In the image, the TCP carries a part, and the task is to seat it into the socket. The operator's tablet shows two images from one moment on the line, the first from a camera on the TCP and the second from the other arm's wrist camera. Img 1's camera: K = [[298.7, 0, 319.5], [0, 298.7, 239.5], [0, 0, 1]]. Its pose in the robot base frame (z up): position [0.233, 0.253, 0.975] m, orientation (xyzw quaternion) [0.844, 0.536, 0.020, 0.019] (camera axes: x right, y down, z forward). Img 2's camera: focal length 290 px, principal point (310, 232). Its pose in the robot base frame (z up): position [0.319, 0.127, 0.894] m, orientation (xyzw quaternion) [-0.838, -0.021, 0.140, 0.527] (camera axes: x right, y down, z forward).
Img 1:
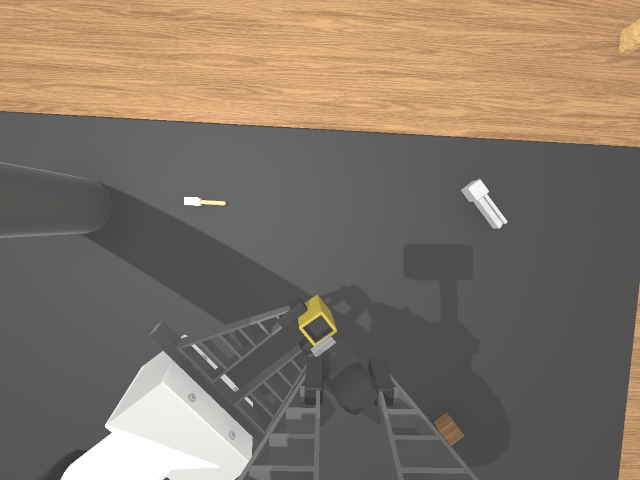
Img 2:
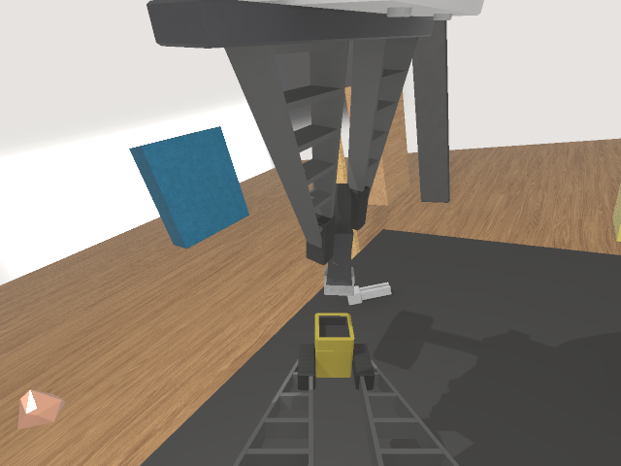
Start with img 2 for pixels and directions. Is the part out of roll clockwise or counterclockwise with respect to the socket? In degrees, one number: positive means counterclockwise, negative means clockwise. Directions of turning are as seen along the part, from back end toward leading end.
-5
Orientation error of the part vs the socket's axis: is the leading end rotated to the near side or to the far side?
near side
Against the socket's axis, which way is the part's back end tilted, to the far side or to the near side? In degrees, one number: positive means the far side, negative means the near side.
14
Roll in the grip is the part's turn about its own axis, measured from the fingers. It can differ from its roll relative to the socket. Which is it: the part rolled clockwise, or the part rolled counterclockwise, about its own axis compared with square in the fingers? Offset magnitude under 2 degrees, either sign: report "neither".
counterclockwise
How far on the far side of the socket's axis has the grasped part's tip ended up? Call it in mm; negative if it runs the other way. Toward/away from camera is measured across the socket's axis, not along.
1
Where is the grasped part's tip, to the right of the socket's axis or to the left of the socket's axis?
right
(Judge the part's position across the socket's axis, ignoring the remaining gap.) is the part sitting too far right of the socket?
yes
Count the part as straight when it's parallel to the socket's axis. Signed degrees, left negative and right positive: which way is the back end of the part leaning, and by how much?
-2°
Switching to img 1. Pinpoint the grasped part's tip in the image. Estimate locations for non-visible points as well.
(325, 350)
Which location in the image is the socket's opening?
(318, 329)
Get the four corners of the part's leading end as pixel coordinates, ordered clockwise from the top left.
(311, 348), (329, 335), (339, 351), (322, 365)
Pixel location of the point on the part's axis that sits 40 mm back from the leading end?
(357, 393)
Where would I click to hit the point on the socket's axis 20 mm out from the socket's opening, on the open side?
(322, 349)
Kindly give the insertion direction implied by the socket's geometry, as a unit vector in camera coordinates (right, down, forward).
[-0.12, -0.24, 0.96]
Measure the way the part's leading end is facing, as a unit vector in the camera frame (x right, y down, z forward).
[-0.31, -0.09, 0.95]
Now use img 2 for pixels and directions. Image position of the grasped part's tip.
(338, 289)
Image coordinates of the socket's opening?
(333, 325)
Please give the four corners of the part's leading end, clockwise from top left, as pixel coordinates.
(326, 284), (352, 285), (353, 295), (324, 294)
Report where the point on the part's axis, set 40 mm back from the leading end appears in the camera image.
(340, 197)
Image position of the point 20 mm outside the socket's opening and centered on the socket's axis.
(335, 290)
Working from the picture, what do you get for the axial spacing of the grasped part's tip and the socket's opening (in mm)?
20 mm
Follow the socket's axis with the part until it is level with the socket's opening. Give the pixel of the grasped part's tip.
(337, 324)
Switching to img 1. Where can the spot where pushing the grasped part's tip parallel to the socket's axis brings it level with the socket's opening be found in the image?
(320, 330)
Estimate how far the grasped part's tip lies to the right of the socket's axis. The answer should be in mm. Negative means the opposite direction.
1
